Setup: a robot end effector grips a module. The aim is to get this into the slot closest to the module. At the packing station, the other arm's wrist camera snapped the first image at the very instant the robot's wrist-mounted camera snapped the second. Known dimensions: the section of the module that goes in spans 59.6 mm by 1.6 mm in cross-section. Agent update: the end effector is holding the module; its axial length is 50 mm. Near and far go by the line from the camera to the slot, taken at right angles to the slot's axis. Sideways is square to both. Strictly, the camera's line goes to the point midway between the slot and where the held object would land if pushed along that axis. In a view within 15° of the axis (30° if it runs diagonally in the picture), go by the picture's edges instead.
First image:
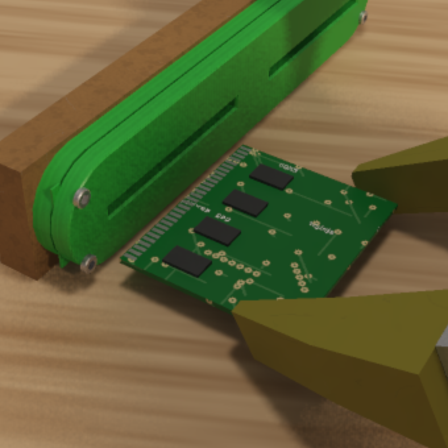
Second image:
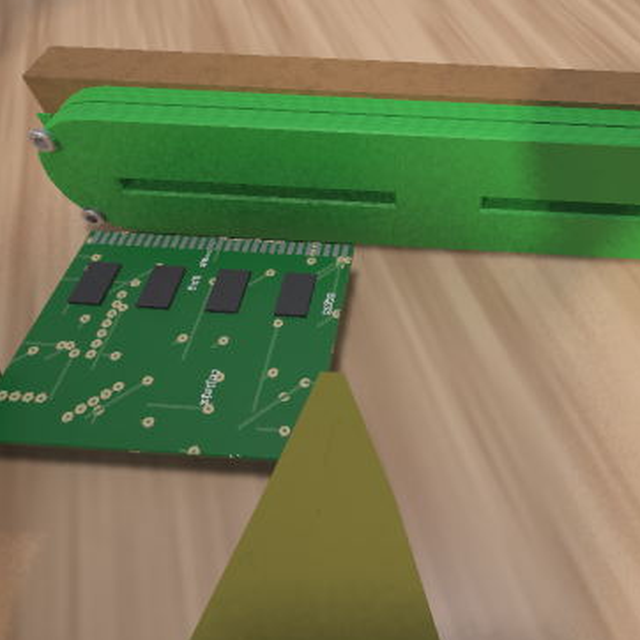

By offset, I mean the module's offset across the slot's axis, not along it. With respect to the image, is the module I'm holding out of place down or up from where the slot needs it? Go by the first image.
down
